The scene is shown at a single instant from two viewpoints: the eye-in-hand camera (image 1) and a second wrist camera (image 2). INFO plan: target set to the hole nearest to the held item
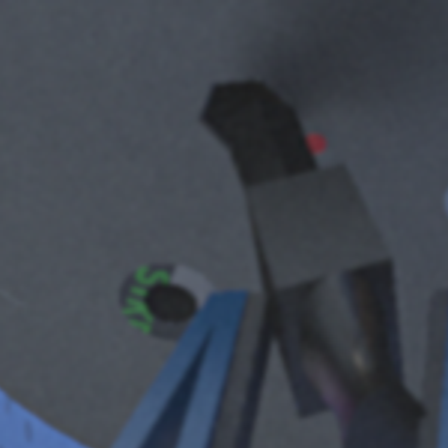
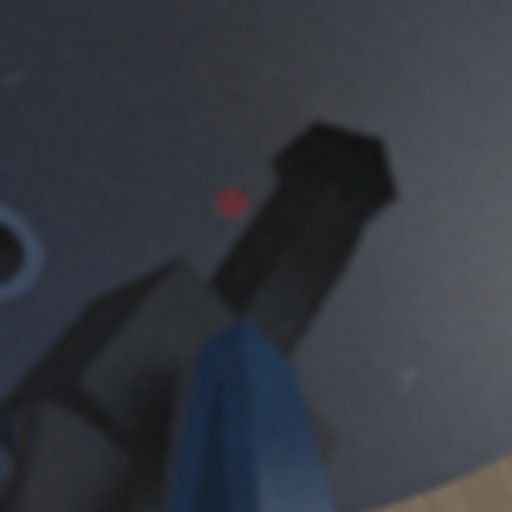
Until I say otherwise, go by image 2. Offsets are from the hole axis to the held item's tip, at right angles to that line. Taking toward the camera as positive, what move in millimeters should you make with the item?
2 mm

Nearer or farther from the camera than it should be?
farther

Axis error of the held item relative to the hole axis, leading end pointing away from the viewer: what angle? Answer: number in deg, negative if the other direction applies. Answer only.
-10

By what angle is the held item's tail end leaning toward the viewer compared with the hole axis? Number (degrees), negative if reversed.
-10

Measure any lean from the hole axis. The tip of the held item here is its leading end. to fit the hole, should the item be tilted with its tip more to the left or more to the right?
left
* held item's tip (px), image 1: (260, 128)
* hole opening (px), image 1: (246, 117)
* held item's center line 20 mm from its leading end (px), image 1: (319, 276)
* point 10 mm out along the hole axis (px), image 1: (228, 180)
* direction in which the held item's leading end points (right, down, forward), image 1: [-0.37, -0.66, 0.65]
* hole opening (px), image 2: (332, 180)
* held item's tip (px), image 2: (315, 222)
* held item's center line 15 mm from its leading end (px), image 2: (217, 366)
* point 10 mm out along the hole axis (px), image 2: (327, 259)
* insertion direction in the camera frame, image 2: [-0.01, -0.54, 0.84]
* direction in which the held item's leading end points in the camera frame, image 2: [0.37, -0.61, 0.70]
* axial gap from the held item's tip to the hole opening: 3 mm
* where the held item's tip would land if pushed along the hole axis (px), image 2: (317, 201)
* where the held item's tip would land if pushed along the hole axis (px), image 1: (265, 111)

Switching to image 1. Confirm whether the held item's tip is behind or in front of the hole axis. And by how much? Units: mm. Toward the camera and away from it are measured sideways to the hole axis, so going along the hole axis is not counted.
in front, 1 mm

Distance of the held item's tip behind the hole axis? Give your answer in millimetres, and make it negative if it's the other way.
-1

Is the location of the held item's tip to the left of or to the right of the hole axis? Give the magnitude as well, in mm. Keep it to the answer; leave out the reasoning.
right, 2 mm

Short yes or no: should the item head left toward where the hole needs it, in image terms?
Yes
